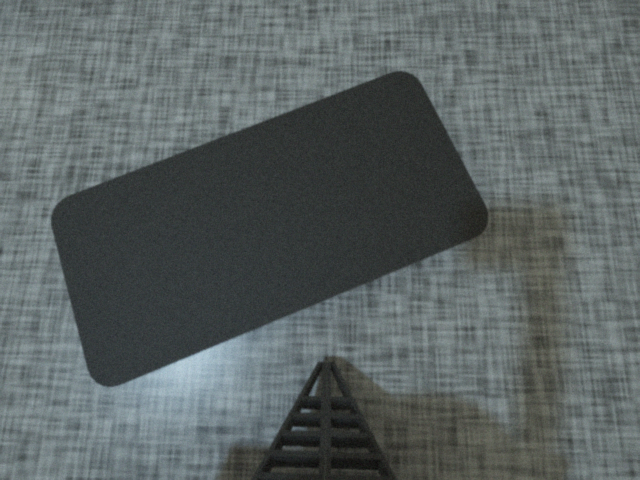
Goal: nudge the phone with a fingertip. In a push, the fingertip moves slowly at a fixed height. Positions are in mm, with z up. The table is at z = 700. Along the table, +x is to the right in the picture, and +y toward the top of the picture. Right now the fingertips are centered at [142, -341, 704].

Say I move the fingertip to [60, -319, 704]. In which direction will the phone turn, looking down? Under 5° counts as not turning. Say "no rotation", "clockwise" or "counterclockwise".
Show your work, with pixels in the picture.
The push goes from [326, 365] to [119, 304].
In the picture, it goes mostly left.
The center of mass is at [268, 219].
The push's line passes below the center of mass.
Pushing left, below the center of mass, turns it clockwise.
Answer: clockwise

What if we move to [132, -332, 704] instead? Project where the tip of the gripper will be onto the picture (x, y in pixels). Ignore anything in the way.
[301, 339]
